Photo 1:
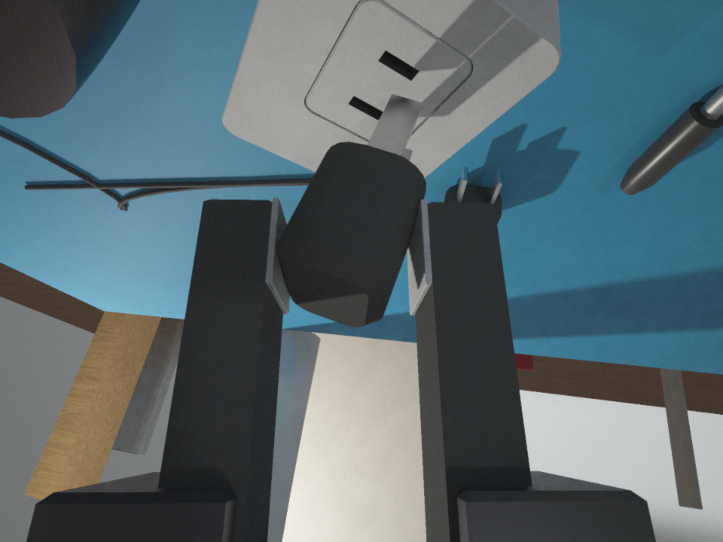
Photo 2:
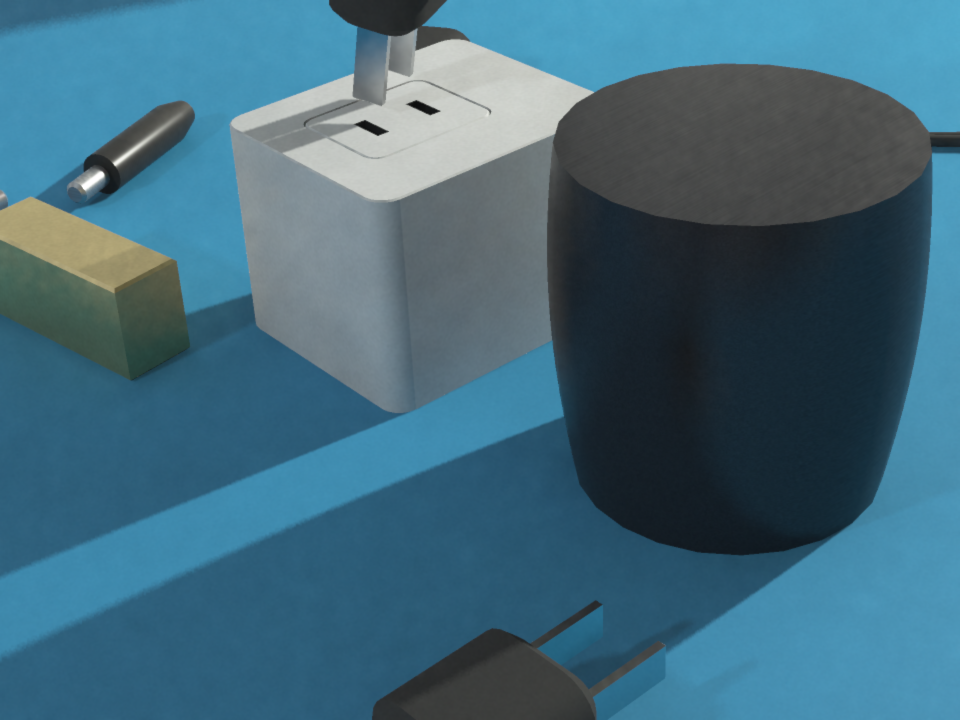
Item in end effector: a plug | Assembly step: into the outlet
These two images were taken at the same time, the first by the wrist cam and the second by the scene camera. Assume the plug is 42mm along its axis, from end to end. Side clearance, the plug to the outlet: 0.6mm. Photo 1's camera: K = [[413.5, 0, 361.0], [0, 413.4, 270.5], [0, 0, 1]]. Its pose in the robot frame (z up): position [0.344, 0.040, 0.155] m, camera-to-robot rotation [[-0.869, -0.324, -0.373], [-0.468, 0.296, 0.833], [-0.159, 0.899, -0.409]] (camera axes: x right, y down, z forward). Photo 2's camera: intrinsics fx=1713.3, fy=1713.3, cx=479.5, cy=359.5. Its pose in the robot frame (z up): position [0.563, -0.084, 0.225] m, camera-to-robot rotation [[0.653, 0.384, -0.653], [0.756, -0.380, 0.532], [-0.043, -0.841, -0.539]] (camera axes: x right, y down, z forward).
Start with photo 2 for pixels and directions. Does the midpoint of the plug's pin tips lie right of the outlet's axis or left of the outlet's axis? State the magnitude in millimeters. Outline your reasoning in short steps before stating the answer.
Tip at [383, 86], outlet at [397, 117]
Gap along the axis ≈ 3.4 mm
Pushed straight in, it lands at [384, 102]
Its miss has a component of 12.1 px left
Scale that way ≈ 5.18 px/mm
Offset = 12.1 / 5.18 = 2.3 mm
So: Left, 2.3 mm
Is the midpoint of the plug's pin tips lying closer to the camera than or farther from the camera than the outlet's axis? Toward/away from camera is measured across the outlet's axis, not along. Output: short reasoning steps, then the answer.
Photo 2: tip at [383, 86], outlet at [397, 117]
Photo 1: tip at [403, 125], outlet at [381, 88]
Let g be the gap along the axis, d the offset away from photo 2's camera, and s the offset to the right in photo 2
s ≈ -2.3 mm
In photo 2 it looks 6.2 mm out along the axis: 0.91 g + 0.41 d = 6.2
In photo 1 it looks 5.9 mm across the axis (right is positive): 0.53 d - 0.85 s = 5.9
Solving: g = 3.5 mm, d = 7.4 mm
So: Farther
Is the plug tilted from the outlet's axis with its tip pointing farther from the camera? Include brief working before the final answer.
Tip at [383, 86]
10 mm back along its center line: [386, 41]
If it were straight, that would be at [379, 37]
The difference has a component of 2.8 px closer to the camera
At about 1.99 px/mm, that's 2.8 / 1.99 = 1.4 mm
Its rear end leans asin(1.4 / 10) = 8° that way, so its tip points farther from the camera
So: Yes
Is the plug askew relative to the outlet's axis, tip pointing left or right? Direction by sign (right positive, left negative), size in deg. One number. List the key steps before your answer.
Tip at [383, 86]
10 mm back along its center line: [386, 41]
If it were straight, that would be at [379, 37]
The difference has a component of 7.4 px right
At about 5.26 px/mm, that's 7.4 / 5.26 = 1.4 mm
Its rear end leans asin(1.4 / 10) = 8° that way, so its tip points left
So: -8
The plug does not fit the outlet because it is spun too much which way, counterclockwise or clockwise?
counterclockwise
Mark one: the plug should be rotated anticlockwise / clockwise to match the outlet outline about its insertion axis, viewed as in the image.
clockwise
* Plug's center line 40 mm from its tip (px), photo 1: [331, 287]
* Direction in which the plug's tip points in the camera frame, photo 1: [0.34, -0.83, 0.45]
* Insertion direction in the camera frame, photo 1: [0.16, -0.90, 0.41]
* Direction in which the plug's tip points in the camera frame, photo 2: [-0.11, 0.76, 0.64]
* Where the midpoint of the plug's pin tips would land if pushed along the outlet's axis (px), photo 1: [405, 113]
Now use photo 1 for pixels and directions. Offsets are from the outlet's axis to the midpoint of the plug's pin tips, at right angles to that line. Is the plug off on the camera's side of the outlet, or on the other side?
the other side
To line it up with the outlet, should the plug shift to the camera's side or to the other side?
the camera's side
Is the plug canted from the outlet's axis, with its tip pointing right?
Yes
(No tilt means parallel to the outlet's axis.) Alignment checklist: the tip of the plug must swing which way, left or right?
left
